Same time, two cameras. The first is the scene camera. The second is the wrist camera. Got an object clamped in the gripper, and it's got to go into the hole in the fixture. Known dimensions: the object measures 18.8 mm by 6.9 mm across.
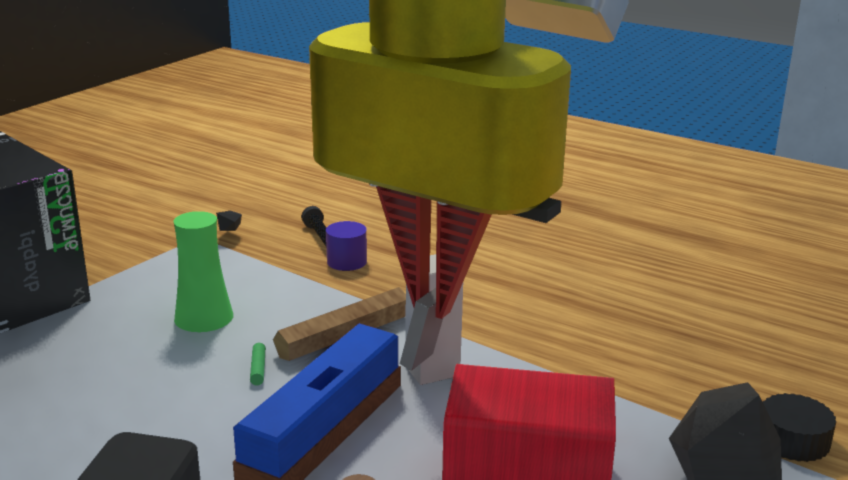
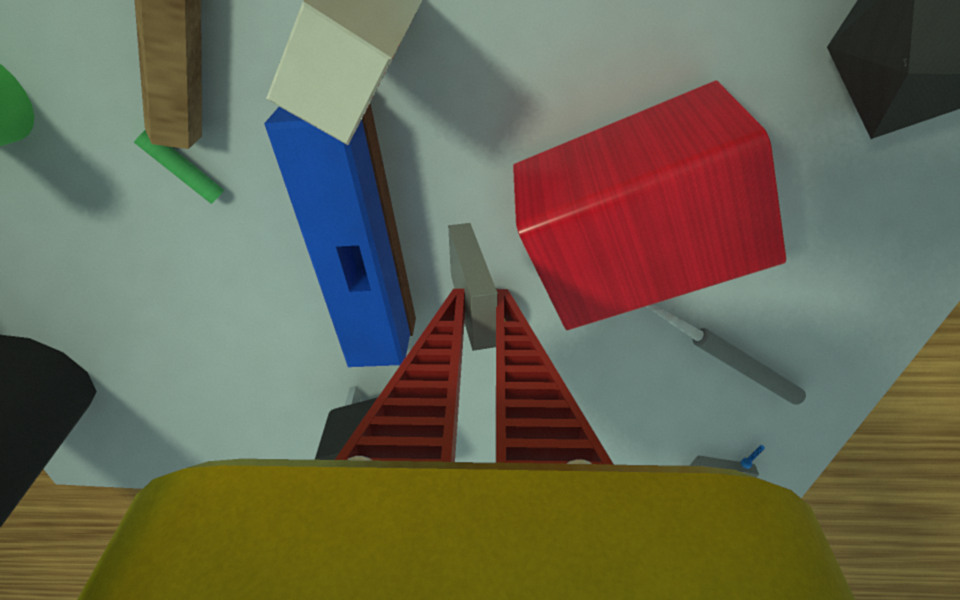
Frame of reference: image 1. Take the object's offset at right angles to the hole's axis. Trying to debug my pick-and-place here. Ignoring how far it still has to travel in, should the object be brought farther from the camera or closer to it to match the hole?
Farther

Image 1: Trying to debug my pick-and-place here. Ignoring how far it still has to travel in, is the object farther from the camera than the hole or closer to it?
Closer

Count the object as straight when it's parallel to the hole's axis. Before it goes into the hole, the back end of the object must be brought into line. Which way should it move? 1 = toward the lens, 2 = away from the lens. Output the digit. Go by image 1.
2

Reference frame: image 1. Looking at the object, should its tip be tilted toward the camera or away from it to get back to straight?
toward

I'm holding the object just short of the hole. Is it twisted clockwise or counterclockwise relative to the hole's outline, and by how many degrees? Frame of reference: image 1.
Clockwise, 4 degrees.

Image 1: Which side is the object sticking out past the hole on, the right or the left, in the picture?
right

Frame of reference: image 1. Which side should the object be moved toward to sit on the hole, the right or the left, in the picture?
left

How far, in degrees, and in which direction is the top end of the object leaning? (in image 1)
11° to the right

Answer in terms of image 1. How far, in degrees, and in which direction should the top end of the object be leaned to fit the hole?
11° to the left

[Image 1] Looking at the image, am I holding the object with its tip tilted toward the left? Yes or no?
Yes
